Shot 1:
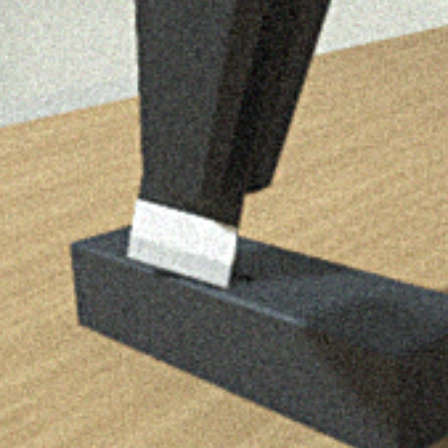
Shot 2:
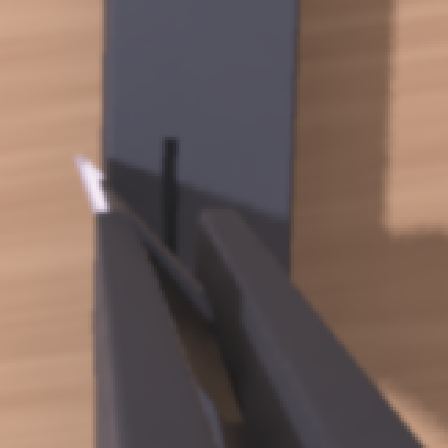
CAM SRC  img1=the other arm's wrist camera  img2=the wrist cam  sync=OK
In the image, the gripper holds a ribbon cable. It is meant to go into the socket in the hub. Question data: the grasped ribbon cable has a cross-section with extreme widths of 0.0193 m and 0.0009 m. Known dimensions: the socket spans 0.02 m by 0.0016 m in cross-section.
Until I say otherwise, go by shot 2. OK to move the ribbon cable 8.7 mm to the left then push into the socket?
No. That move goes the wrong way. Swing the ribbon cable's back end 13° to the left and 5° toward the top of the picture, pivoting on its tip. Turn it 21° clockwise, as seen from its back end. Move the ribbon cable 8.7 mm to the right. Then slide it straight in.
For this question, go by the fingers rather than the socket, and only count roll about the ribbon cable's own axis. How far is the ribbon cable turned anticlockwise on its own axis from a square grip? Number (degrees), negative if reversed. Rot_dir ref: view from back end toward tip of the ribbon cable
20
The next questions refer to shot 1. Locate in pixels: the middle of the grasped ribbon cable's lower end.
(177, 271)
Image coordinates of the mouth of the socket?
(215, 267)
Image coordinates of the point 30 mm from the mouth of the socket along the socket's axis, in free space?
(204, 96)
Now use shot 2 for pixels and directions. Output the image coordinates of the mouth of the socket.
(170, 217)
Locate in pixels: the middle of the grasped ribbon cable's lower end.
(101, 222)
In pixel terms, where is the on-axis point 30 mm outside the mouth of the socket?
(195, 283)
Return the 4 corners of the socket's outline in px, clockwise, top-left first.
(165, 139), (178, 140), (174, 294), (161, 294)
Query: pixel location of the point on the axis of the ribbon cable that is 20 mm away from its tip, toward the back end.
(150, 280)
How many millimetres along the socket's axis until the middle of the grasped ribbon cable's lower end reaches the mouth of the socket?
1.8 mm
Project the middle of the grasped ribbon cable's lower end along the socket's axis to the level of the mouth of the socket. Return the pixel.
(101, 219)
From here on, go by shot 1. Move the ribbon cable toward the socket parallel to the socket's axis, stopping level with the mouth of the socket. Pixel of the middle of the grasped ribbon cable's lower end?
(178, 281)
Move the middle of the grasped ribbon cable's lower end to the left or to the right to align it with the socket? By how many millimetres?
6.6 mm right
